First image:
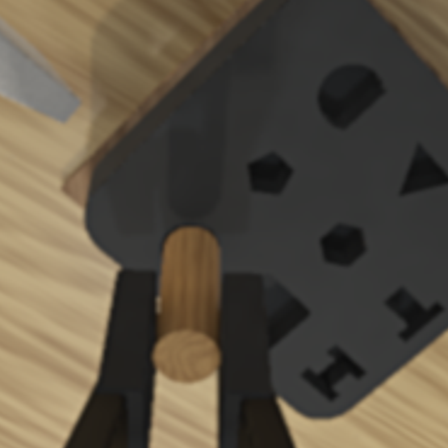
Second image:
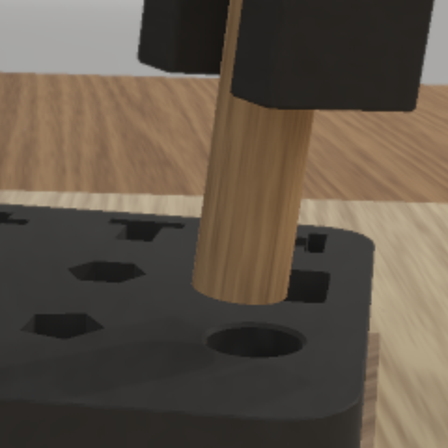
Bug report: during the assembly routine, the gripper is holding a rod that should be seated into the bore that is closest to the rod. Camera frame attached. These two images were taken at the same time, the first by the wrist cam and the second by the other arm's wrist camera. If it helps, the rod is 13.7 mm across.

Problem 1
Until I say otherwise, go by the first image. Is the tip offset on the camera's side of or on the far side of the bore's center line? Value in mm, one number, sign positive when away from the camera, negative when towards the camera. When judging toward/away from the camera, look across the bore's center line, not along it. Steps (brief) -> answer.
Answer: The first image: tip at (191, 251), bore at (190, 248)
The second image: tip at (239, 288), bore at (254, 339)
Let g be the gap along the axis, d the offset away from the first image's camera, and s the offset to the right in the first image
s ≈ 0.2 mm
In the first image it looks 0.7 mm out along the axis: 0.43 g + 0.9 d = 0.7
In the second image it looks 7.1 mm out along the axis: 0.94 g + 0.23 d + 0.24 s = 7.1
Solving: g = 8.3 mm, d = -3.2 mm
Answer: -3.2
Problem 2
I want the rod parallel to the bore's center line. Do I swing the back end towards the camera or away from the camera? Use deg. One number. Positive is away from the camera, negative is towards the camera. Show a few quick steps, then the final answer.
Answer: Tip at (191, 251)
30 mm back along its center line: (188, 317)
If it were straight, that would be at (196, 309)
The difference has a component of 7.7 px away from the camera
At about 3.93 px/mm, that's 7.7 / 3.93 = 2.0 mm
Its back end leans asin(2.0 / 30) = 4° that way, so its tip points towards the camera
Answer: -4
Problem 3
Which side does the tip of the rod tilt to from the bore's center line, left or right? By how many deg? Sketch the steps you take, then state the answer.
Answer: Tip at (191, 251)
30 mm back along its center line: (188, 317)
If it were straight, that would be at (196, 309)
The difference has a component of 9.0 px left
At about 4.51 px/mm, that's 9.0 / 4.51 = 2.0 mm
Its back end leans asin(2.0 / 30) = 4° that way, so its tip points right
Answer: 4° right
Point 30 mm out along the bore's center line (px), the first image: (195, 304)
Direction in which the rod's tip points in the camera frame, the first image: [0.03, -0.57, 0.82]
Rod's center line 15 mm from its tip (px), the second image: (253, 188)
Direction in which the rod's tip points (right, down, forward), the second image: [-0.15, 0.96, 0.22]
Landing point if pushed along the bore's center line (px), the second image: (237, 342)
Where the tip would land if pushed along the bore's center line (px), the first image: (190, 237)
